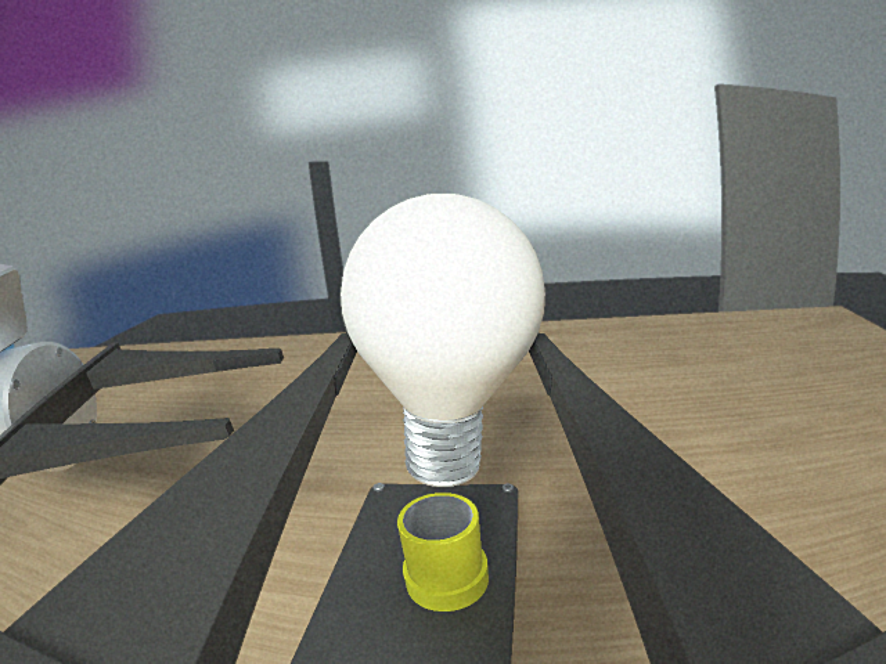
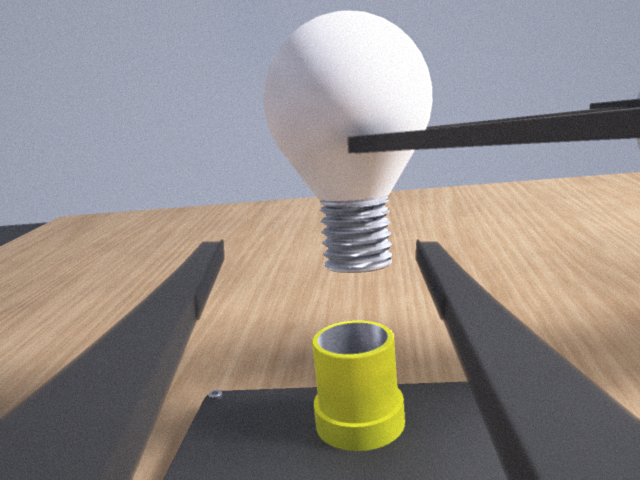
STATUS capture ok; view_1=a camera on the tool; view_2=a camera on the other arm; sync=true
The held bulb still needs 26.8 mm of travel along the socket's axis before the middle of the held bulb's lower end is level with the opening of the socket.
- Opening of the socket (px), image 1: [437, 516]
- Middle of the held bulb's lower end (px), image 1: [443, 466]
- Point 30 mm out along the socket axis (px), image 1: [428, 452]
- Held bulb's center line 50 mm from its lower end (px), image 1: [443, 328]
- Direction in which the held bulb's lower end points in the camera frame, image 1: [0.00, 0.94, 0.34]
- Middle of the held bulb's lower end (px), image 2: [358, 265]
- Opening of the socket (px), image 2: [352, 337]
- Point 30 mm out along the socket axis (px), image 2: [346, 262]
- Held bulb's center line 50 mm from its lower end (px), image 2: [348, 129]
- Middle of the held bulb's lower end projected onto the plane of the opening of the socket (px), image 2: [363, 330]
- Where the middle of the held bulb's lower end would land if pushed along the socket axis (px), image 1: [450, 523]

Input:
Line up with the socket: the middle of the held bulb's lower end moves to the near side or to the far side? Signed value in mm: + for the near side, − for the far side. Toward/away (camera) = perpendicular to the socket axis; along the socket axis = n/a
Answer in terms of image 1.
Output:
-5.2

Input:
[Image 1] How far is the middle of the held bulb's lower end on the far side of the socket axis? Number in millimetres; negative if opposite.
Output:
-5.2

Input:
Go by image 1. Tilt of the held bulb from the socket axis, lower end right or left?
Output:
Left

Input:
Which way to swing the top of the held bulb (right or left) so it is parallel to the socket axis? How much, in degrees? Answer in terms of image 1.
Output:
Left, 5.8 deg

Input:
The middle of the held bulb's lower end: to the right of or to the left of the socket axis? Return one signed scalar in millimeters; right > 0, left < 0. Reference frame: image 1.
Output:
+4.4

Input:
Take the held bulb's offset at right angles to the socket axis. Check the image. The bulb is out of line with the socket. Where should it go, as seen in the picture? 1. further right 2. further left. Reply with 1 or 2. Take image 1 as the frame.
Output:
2

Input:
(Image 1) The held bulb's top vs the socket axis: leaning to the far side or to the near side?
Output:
Near side

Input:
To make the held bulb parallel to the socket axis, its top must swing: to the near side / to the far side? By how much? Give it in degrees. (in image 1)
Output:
Far side, 1.9 deg
